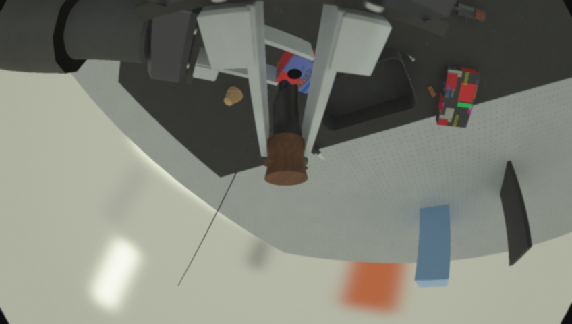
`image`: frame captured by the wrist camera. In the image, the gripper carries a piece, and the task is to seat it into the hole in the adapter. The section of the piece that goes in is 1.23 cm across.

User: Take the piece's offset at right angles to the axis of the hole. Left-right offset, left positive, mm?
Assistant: 8.1 mm
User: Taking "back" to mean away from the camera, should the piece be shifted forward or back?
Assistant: back
